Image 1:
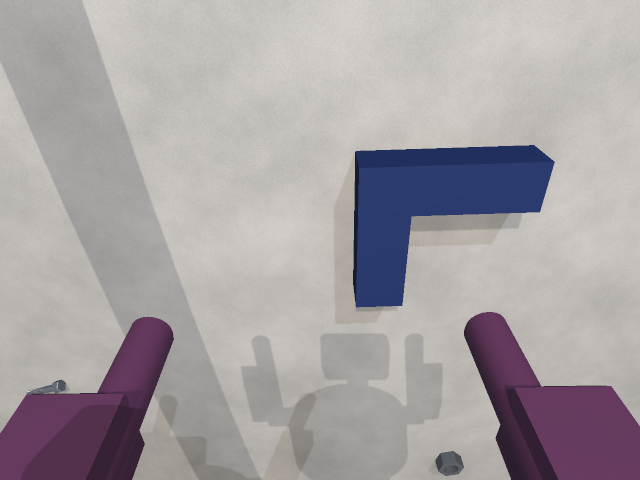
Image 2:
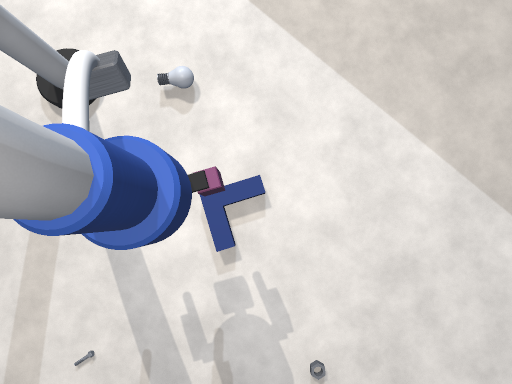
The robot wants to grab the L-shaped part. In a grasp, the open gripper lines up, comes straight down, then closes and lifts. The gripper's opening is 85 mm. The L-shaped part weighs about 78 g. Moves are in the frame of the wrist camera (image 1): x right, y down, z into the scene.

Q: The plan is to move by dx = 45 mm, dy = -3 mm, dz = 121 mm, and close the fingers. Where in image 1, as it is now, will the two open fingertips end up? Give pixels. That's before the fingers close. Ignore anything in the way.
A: [323, 281] and [469, 279]

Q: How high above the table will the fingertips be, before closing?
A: 12 mm

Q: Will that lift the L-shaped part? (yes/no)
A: yes
